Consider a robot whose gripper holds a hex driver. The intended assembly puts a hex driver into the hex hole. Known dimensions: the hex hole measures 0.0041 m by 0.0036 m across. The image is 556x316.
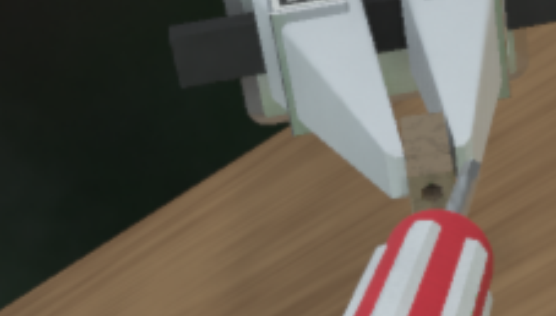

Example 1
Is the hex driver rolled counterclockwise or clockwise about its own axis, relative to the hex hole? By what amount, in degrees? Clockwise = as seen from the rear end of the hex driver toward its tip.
Hard to tell from this view: probably between 33.0 degrees clockwise and 1.0 degrees clockwise. I'd look again from closer, or from another side.
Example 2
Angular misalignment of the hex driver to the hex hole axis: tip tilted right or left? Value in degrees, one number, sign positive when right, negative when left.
+10.1
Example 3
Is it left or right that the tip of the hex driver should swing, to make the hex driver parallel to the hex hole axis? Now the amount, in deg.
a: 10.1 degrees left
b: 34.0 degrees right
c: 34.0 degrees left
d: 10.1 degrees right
a
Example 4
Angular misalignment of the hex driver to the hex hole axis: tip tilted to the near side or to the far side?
far side
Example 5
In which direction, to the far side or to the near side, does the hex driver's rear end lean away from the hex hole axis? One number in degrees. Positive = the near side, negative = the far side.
+14.3
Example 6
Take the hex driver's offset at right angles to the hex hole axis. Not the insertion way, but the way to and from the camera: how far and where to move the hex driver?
4.8 mm farther from the camera
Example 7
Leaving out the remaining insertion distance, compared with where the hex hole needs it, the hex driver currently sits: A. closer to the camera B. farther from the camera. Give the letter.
A
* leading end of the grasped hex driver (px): [472, 168]
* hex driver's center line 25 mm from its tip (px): [455, 215]
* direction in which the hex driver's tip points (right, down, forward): [0.16, -0.34, 0.93]
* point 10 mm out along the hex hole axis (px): [437, 223]
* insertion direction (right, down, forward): [-0.06, -0.53, 0.84]
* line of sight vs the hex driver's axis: 18.9 degrees
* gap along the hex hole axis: 1.5 mm
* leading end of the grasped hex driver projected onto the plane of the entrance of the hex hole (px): [471, 163]
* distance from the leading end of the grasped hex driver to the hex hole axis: 9.1 mm
